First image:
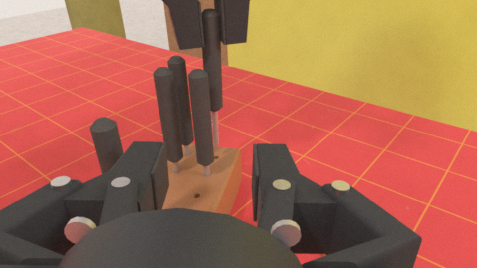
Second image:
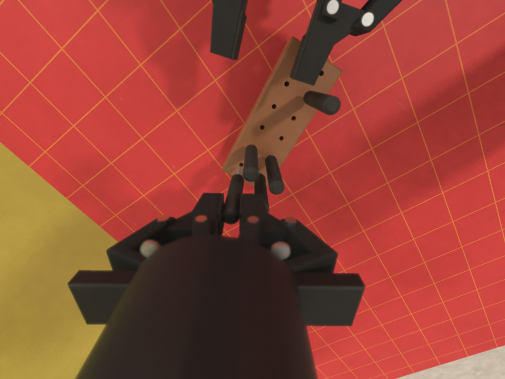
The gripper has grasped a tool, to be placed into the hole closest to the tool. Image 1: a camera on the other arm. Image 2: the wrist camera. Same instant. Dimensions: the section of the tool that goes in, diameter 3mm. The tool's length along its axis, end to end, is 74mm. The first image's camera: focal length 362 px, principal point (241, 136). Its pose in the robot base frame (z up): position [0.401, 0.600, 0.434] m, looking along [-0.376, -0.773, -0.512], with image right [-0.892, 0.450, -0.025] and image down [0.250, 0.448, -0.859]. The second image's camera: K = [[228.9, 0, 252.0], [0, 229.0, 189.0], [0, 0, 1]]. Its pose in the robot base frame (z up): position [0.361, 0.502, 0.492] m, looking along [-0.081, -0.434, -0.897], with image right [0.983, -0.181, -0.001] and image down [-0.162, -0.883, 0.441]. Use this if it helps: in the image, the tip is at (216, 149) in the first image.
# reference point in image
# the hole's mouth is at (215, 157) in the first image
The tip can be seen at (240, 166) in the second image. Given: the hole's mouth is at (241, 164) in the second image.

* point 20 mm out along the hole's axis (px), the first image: (213, 126)
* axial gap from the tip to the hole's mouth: 5.5 mm

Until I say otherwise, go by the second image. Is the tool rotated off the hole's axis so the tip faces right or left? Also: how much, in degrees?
right, 1.1°
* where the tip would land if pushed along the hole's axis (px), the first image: (216, 157)
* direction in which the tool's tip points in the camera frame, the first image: [0.00, 0.85, 0.53]
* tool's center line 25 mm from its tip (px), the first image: (214, 108)

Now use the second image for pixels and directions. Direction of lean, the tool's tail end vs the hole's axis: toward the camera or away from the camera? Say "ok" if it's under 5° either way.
ok
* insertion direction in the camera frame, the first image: [0.02, 0.86, 0.51]
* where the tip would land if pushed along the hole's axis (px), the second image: (240, 164)
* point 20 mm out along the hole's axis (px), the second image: (240, 174)
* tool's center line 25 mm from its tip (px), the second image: (237, 179)
